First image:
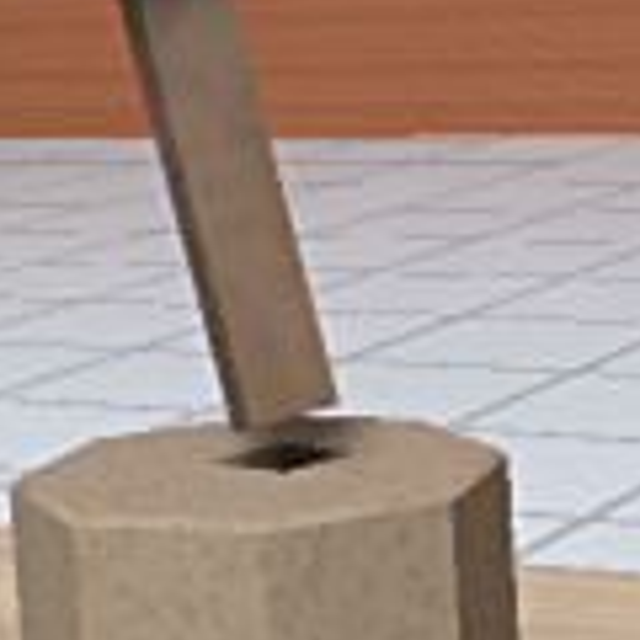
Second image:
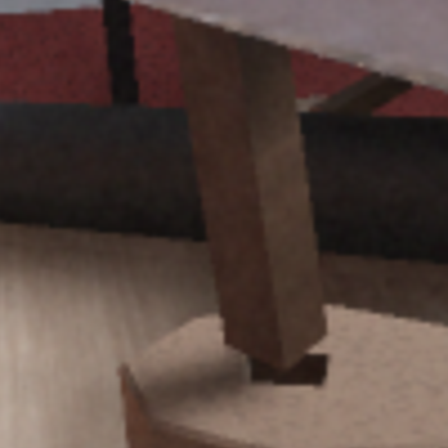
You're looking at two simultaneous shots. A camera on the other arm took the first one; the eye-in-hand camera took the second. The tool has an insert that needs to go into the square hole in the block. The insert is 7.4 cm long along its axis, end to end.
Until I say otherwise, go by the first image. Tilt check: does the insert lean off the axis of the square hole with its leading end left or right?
Right

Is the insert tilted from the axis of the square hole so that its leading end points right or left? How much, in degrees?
11 degrees right

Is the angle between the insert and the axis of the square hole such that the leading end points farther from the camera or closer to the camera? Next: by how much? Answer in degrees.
12 degrees closer

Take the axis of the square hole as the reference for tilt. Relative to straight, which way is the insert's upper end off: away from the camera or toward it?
Its upper end is off away from the camera.

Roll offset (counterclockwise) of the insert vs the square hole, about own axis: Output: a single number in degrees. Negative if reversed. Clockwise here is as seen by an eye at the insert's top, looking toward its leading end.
-31

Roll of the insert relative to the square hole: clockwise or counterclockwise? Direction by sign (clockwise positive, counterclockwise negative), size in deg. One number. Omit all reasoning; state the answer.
+31
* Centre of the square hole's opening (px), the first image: (283, 457)
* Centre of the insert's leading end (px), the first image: (286, 420)
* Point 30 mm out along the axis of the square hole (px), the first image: (257, 69)
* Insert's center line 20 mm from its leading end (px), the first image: (219, 170)
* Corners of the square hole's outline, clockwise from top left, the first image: (209, 462), (281, 442), (357, 452), (285, 474)
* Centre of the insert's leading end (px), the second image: (276, 340)
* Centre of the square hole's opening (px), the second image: (285, 368)
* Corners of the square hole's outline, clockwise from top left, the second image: (248, 350), (330, 354), (324, 386), (238, 382)
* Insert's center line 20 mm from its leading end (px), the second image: (251, 170)
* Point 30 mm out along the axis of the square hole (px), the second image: (257, 77)
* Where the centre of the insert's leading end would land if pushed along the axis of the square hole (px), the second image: (279, 367)
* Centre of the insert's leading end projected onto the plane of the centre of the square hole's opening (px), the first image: (288, 456)
